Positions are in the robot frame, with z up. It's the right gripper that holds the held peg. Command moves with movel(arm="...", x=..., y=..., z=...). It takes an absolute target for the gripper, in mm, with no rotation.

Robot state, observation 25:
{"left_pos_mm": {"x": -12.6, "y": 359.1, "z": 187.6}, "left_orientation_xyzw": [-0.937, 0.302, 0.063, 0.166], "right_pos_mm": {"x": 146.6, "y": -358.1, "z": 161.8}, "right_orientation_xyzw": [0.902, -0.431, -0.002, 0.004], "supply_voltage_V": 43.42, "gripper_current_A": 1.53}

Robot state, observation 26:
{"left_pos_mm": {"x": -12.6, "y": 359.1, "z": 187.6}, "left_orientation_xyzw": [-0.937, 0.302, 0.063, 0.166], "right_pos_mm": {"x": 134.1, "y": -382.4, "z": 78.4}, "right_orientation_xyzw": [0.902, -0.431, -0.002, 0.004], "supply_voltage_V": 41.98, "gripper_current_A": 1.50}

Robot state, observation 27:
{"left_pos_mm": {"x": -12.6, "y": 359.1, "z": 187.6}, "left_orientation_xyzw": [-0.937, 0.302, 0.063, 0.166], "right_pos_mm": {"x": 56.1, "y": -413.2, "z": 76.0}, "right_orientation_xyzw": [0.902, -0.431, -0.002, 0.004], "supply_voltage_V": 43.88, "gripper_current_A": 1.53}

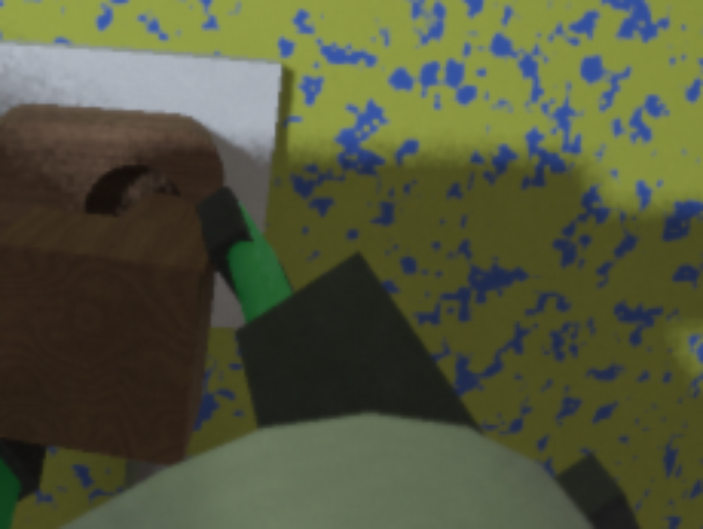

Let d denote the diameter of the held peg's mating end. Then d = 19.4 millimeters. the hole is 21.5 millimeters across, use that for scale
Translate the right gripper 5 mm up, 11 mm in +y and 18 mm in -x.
movel(arm="right", x=38.1, y=-402.2, z=81.0)
